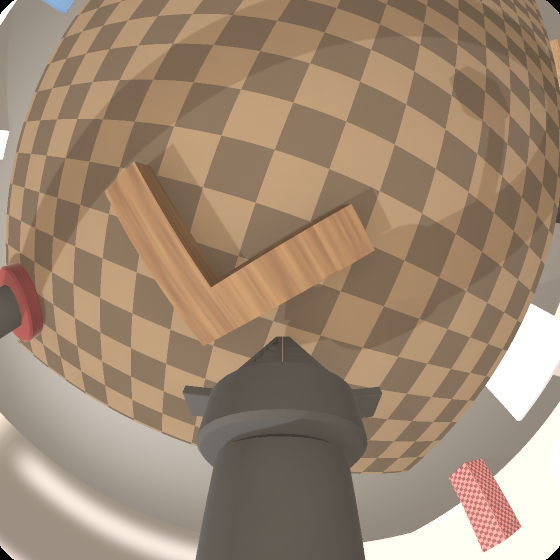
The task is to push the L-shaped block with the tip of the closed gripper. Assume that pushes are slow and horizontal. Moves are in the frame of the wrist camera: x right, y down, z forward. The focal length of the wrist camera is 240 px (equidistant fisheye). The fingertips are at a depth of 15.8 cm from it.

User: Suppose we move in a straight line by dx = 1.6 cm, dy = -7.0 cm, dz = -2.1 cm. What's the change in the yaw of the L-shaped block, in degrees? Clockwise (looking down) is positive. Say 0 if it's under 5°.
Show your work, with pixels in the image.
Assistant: The push goes from (282, 345) to (311, 236).
In the image, it goes mostly up.
The center of mass is at (219, 257).
The push's line passes right of the center of mass.
Pushing up, right of the center of mass, turns it counterclockwise.
Answer: -25
